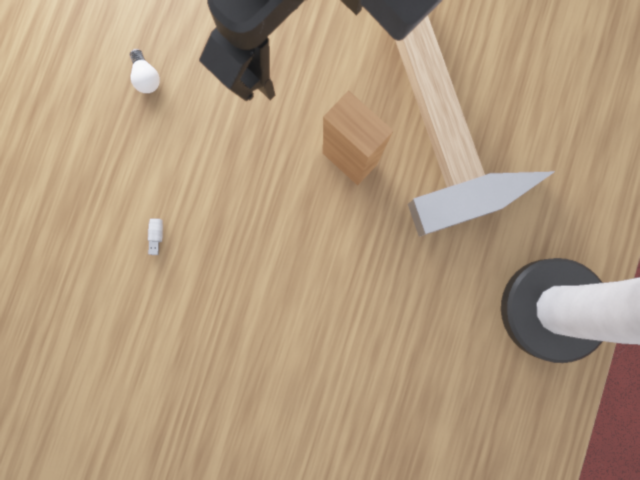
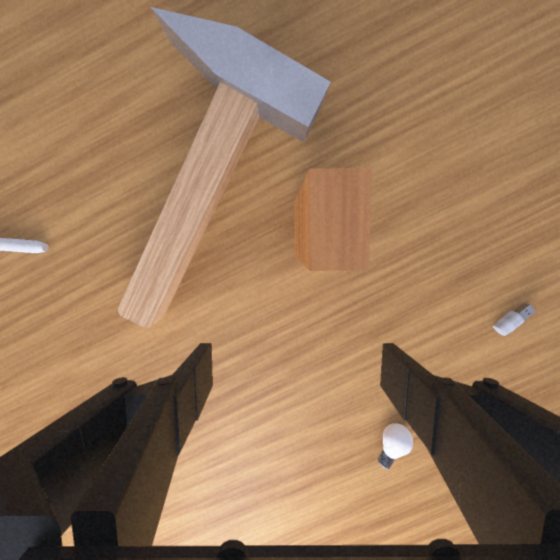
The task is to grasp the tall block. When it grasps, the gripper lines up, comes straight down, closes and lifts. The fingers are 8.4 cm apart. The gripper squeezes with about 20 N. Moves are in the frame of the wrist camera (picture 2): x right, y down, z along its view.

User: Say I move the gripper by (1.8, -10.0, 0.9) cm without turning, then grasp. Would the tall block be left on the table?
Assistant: No.

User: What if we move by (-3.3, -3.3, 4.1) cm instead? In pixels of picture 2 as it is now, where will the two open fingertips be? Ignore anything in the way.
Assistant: (177, 294) and (307, 294)

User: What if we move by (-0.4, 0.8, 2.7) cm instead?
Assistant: (216, 364) and (358, 364)

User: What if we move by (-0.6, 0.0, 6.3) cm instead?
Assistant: (224, 338) and (340, 338)

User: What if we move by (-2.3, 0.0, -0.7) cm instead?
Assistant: (159, 369) and (338, 369)

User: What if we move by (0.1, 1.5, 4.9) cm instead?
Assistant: (231, 364) and (356, 364)

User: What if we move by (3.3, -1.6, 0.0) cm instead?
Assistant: (279, 332) and (448, 332)

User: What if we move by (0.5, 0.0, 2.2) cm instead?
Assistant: (231, 352) and (376, 353)

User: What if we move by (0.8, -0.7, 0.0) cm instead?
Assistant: (228, 350) and (396, 350)
